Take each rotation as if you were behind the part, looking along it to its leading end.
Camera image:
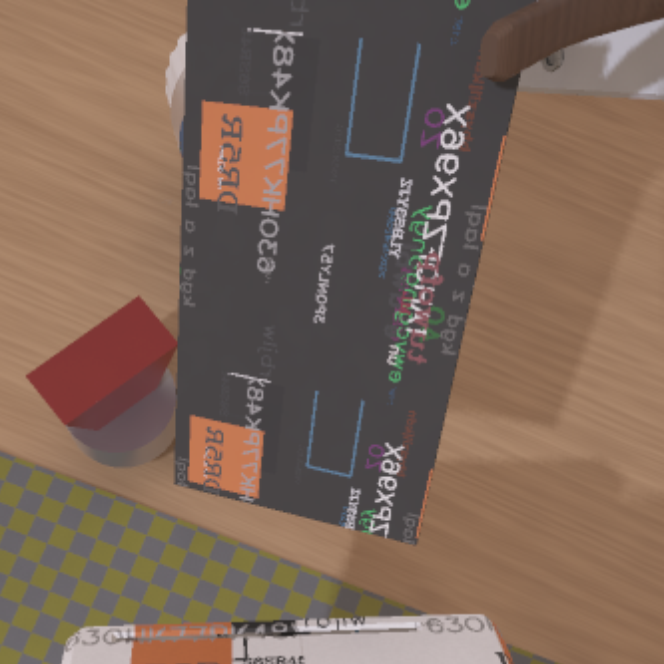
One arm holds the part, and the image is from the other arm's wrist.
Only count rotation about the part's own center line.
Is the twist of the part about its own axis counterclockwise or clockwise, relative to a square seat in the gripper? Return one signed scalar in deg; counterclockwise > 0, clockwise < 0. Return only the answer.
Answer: 18
